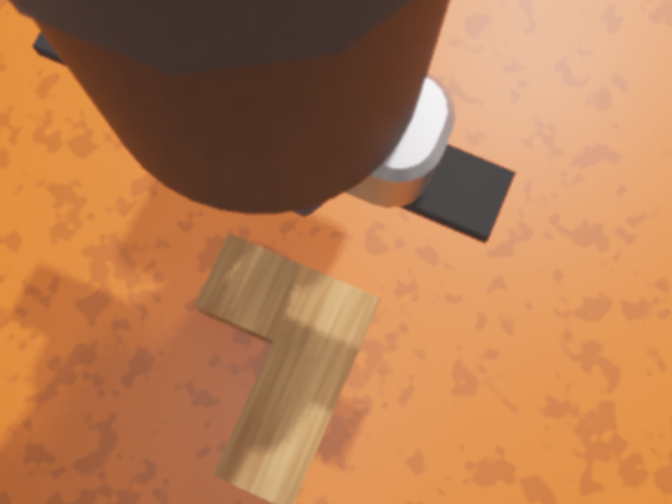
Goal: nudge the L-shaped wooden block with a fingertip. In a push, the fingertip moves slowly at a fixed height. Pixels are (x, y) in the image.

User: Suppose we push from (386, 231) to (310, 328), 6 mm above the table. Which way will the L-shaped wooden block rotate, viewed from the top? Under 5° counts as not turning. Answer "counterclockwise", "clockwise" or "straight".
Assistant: straight
